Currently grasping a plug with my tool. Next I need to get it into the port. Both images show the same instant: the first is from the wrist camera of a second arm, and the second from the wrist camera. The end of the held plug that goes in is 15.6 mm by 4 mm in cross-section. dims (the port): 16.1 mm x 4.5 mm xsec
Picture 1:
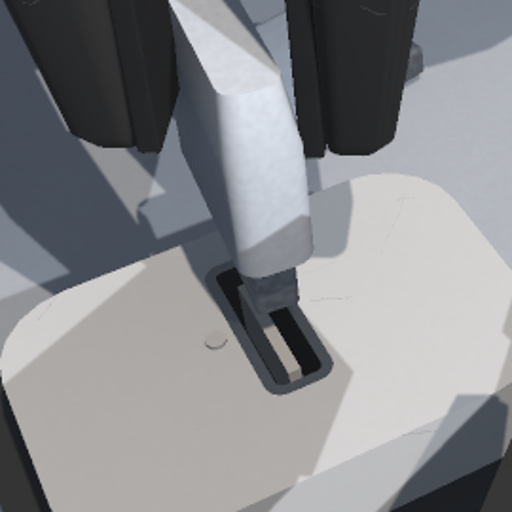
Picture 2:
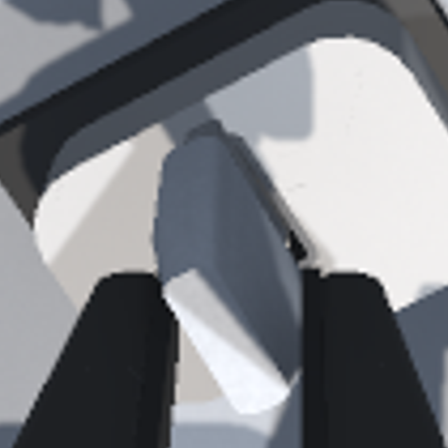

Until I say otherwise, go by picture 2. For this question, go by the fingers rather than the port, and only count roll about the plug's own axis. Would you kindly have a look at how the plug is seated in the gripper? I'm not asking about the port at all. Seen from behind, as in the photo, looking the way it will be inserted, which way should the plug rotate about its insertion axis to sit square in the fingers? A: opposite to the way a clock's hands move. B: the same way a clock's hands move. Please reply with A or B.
B
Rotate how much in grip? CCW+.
-28°
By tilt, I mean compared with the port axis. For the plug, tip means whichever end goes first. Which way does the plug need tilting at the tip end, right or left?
Right
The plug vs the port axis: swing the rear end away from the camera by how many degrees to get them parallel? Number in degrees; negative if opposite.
-1
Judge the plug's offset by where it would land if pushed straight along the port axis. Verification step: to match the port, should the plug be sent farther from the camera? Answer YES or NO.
YES
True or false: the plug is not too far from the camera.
True
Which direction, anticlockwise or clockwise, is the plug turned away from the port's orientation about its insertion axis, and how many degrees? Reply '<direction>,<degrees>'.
clockwise,4
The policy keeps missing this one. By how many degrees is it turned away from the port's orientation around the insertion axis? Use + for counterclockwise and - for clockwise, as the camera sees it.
-4°
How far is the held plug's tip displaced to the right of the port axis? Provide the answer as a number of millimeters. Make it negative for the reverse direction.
-2.4
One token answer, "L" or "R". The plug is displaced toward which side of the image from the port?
L
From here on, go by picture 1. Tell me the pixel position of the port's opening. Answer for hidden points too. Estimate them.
(267, 320)
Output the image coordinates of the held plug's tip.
(252, 253)
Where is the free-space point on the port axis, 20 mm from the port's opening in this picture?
(235, 159)
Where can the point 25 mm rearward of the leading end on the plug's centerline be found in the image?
(224, 46)
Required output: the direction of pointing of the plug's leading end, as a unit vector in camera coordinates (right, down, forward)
[0.00, 0.76, 0.66]
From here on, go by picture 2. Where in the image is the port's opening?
(254, 207)
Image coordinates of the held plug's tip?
(236, 182)
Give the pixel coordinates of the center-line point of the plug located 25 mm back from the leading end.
(227, 332)
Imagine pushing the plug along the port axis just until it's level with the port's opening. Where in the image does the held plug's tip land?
(238, 164)
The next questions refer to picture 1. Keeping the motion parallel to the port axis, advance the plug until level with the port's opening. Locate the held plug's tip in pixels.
(257, 280)
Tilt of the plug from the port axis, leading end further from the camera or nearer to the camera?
further
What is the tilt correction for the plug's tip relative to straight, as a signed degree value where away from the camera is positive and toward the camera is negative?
-2°
